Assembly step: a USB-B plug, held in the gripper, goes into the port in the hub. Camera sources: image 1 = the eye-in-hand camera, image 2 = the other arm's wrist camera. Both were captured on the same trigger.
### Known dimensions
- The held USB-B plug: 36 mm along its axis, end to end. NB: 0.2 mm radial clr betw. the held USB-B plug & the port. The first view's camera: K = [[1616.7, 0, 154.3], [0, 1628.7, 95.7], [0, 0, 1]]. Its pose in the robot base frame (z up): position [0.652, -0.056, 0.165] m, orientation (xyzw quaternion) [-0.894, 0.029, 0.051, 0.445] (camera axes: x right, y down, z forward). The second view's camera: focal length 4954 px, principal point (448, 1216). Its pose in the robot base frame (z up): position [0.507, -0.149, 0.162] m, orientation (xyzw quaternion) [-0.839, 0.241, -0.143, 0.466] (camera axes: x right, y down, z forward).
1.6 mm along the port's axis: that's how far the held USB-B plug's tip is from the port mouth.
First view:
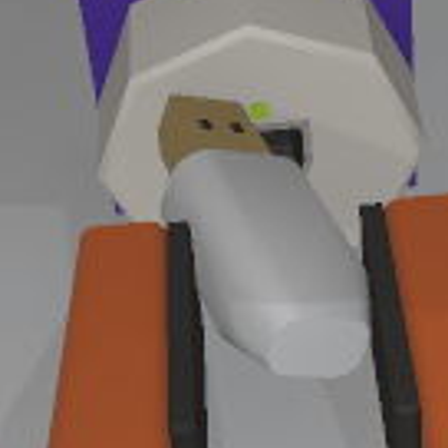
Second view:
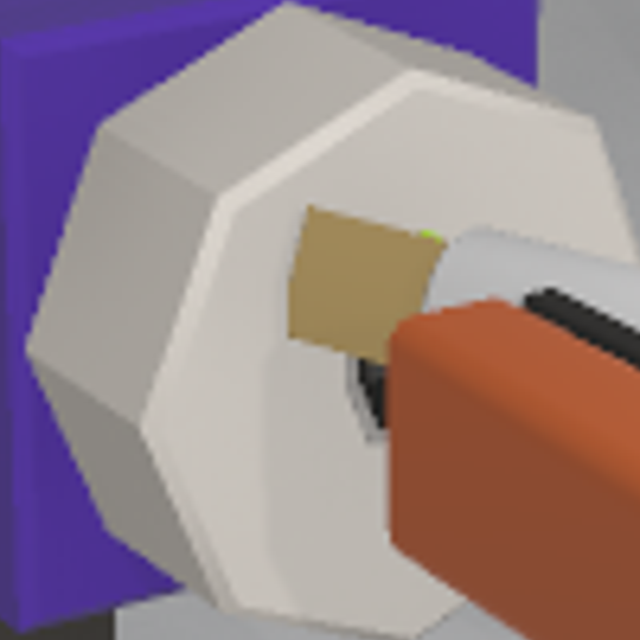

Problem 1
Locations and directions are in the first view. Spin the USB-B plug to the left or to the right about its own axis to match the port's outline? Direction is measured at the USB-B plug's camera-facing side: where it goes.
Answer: left

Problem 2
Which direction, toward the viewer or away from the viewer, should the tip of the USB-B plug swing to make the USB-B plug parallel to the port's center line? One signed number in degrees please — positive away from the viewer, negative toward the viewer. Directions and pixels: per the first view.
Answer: -4

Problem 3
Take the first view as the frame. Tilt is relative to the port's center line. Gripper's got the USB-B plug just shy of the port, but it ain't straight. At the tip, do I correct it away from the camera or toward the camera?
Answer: Toward

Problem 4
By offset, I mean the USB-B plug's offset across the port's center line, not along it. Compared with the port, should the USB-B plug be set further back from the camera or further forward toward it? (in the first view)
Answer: Further back

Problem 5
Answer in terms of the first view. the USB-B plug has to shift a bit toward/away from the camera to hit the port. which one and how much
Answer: away, 6.3 mm

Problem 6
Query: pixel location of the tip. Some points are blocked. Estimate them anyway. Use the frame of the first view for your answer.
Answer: (193, 127)

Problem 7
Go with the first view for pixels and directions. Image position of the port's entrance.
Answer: (264, 159)

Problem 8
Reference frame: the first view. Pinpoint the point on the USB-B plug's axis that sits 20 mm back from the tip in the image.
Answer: (257, 239)

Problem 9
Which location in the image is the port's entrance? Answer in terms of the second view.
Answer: (421, 357)

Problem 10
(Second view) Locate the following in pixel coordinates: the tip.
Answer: (333, 281)

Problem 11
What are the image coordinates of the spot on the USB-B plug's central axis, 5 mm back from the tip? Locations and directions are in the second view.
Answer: (400, 299)

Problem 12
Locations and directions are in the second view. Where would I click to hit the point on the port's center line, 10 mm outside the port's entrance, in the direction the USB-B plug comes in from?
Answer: (516, 415)

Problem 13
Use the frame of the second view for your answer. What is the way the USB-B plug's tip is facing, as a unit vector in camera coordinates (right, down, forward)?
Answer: [-0.75, -0.31, 0.58]

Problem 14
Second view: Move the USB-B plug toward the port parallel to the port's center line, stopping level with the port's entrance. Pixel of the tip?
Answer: (319, 272)

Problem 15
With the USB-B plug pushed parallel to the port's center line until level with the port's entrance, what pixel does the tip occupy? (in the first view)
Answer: (193, 117)

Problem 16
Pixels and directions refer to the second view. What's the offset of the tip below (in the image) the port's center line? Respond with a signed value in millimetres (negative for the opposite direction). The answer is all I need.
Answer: -1.1
